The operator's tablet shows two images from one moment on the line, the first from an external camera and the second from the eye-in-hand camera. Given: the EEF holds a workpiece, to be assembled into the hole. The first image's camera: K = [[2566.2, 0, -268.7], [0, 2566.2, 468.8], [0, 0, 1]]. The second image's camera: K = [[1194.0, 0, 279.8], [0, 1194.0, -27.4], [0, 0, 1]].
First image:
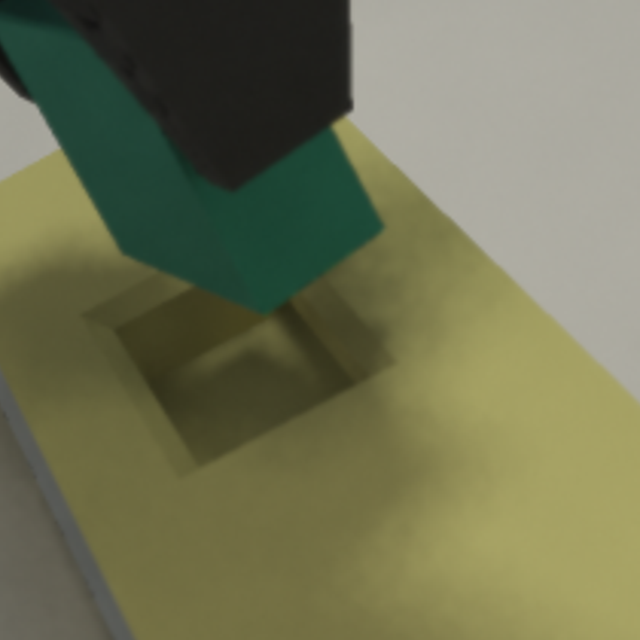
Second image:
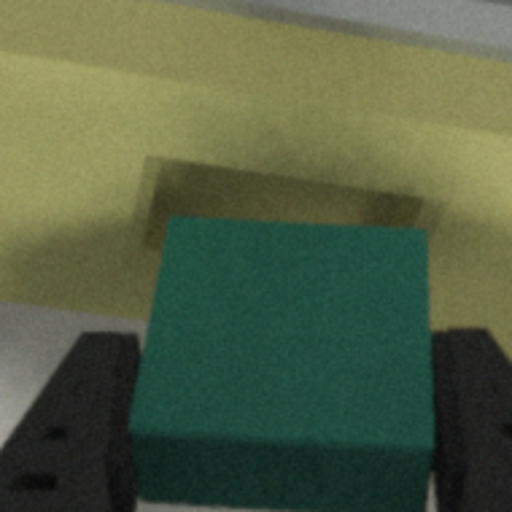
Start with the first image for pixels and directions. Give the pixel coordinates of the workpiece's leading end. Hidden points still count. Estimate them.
[248, 245]
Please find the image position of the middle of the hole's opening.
[226, 337]
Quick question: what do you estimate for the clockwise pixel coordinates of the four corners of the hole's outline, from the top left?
[103, 312], [255, 230], [367, 365], [194, 457]
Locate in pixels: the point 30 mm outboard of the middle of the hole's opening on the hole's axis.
[78, 44]
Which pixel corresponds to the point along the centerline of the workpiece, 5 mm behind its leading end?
[221, 196]
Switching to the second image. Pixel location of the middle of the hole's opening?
[280, 236]
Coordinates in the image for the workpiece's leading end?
[297, 257]
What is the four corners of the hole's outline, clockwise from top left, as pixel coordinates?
[160, 169], [426, 211], [389, 297], [139, 261]
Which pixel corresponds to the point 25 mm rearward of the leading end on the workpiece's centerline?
[280, 469]
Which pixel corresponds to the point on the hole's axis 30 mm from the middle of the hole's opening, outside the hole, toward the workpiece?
[282, 475]
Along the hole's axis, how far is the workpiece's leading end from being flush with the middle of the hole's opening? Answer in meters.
0.007 m
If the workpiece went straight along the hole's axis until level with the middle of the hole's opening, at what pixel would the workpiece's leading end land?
[296, 209]
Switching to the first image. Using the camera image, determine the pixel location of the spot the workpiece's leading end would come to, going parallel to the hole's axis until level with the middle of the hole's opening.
[281, 312]
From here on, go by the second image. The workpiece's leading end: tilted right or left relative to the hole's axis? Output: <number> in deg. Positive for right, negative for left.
4.5
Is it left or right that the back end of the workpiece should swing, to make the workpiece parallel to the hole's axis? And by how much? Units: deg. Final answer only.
right, 4.5°
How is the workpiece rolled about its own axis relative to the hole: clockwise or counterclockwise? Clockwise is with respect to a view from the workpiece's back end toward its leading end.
counterclockwise
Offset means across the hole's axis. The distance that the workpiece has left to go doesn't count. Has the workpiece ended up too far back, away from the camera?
No
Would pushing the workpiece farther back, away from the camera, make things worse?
No
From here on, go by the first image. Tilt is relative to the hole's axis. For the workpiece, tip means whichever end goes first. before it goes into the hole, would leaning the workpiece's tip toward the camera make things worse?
yes
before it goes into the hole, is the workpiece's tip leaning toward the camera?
yes
